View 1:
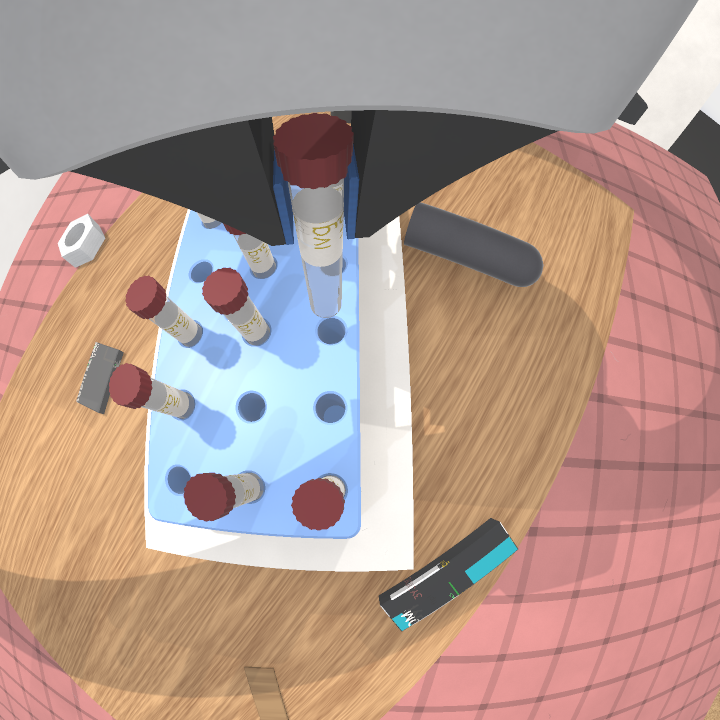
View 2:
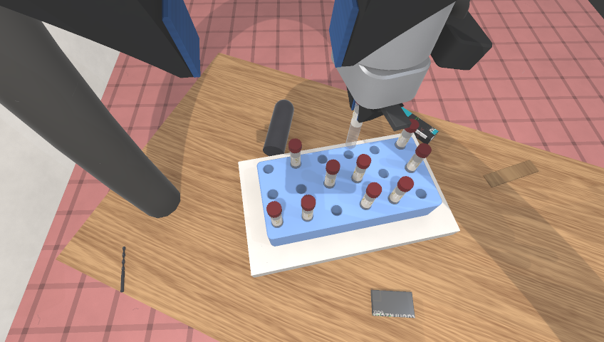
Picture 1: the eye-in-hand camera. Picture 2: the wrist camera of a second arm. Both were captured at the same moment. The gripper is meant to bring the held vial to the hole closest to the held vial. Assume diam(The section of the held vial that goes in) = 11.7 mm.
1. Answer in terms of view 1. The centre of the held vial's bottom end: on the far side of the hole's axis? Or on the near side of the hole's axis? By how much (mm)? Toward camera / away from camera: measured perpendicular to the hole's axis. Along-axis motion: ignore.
2.0 mm to the far side
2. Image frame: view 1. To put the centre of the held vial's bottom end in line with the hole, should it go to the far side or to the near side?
Near side
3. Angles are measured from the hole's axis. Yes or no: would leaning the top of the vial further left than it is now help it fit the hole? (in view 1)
yes
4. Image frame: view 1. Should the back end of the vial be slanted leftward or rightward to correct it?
It should be slanted leftward.
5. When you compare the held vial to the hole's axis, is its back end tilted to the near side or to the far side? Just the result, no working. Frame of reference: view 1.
Near side
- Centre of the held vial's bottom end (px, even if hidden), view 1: (326, 304)
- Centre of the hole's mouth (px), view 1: (331, 330)
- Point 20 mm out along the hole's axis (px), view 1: (327, 311)
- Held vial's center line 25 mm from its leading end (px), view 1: (323, 272)
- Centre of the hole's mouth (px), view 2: (348, 154)
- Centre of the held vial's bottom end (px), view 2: (350, 144)
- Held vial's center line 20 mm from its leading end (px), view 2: (353, 134)
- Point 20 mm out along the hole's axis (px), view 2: (351, 145)
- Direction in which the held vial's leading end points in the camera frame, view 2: [-0.02, 0.51, 0.86]
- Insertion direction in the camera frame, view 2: [0.00, 0.46, 0.89]
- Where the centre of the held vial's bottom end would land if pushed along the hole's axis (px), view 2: (347, 154)
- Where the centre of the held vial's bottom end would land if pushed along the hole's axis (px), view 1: (330, 326)
